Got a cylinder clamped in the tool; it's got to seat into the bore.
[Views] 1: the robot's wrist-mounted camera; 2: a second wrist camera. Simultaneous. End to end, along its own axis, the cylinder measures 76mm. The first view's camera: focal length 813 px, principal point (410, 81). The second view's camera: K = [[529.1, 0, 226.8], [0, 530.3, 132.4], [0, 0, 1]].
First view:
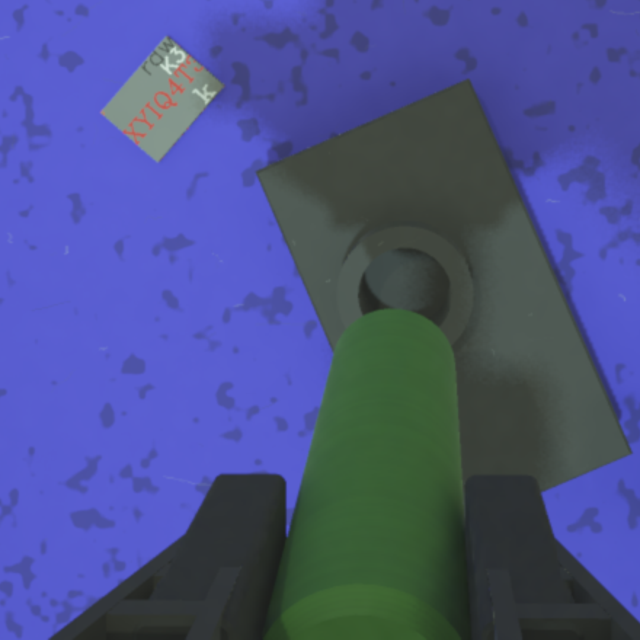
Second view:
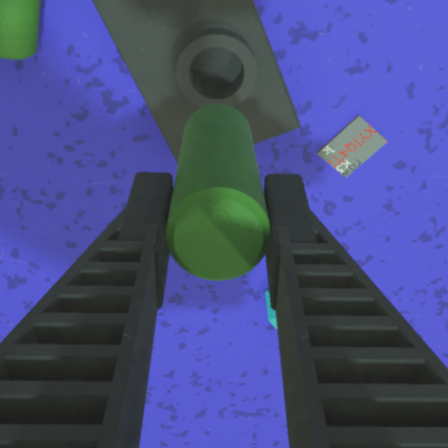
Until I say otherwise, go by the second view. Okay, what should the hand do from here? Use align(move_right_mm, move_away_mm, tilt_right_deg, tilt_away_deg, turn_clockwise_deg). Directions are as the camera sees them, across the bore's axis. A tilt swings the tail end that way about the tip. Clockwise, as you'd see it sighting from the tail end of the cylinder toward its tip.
align(-0.7, -1.2, 0, 9, 0)
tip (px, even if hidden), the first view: (394, 362)
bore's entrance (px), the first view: (404, 294)
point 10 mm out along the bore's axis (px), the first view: (404, 304)
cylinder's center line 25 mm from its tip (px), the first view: (387, 432)
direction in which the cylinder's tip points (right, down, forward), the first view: [0.03, -0.14, 0.99]
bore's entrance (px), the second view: (216, 73)
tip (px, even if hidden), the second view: (217, 134)
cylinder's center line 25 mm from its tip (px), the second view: (217, 159)
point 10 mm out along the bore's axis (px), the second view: (216, 81)
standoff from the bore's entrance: 59.7 mm
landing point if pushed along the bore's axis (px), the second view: (218, 76)
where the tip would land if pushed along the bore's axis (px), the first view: (402, 290)
